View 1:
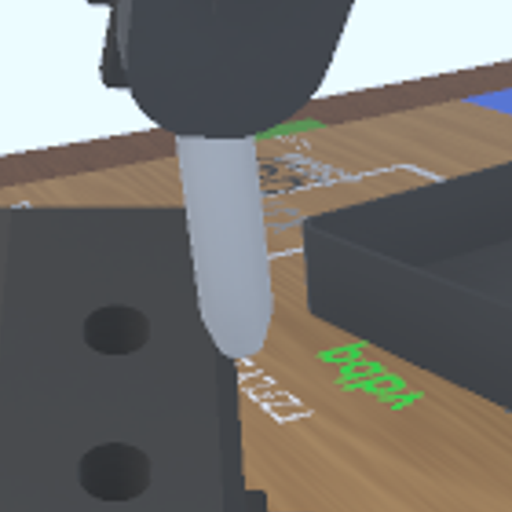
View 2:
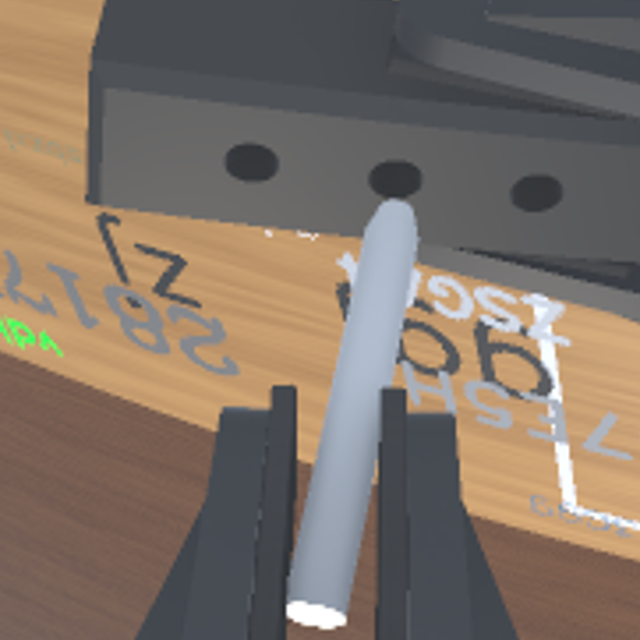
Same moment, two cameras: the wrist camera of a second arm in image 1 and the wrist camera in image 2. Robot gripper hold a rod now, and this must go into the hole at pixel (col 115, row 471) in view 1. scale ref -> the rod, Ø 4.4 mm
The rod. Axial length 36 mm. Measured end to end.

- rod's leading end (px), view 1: [241, 343]
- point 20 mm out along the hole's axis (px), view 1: [114, 256]
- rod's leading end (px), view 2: [396, 210]
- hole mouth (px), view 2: [395, 179]
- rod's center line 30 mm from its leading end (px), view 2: [329, 538]
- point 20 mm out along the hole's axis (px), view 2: [394, 350]
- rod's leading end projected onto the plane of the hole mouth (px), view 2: [396, 117]
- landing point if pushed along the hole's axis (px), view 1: [231, 457]
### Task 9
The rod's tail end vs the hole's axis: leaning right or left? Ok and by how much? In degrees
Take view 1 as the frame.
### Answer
left, 8°
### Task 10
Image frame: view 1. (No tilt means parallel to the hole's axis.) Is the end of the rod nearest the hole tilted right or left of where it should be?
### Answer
right
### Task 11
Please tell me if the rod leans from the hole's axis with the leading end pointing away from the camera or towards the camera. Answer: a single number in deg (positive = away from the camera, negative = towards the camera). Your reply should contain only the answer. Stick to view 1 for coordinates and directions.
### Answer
-7
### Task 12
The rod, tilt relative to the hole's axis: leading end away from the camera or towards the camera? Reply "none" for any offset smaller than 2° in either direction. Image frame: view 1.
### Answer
towards
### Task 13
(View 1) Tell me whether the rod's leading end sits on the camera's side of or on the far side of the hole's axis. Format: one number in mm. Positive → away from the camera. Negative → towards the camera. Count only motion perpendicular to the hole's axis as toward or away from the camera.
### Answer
1.5
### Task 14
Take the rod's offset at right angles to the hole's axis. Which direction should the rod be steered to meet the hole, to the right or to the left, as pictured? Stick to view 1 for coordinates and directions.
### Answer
It should be steered to the left.
